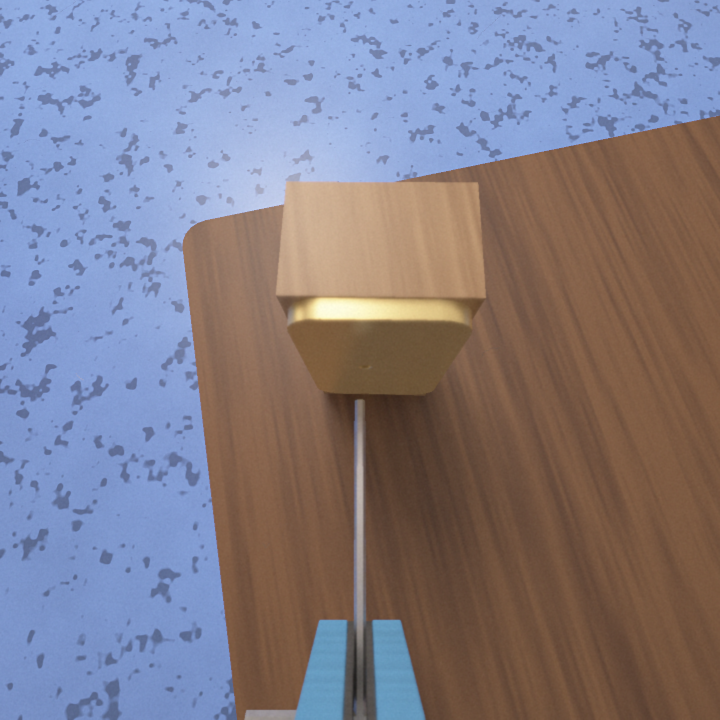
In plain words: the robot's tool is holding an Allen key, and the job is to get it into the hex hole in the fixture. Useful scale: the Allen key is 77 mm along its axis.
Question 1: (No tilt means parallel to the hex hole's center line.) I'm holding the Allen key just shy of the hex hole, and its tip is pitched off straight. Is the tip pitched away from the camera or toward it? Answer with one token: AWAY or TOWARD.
AWAY
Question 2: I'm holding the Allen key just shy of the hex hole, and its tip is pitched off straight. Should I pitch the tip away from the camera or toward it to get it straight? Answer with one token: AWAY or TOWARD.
TOWARD
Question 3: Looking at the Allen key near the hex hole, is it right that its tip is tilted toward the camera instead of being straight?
No
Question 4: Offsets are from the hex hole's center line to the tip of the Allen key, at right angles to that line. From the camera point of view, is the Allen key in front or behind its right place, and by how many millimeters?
In front, 1.9 mm
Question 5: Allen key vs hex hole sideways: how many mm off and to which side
1.3 mm, left
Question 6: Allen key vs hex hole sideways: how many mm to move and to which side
1.3 mm, right
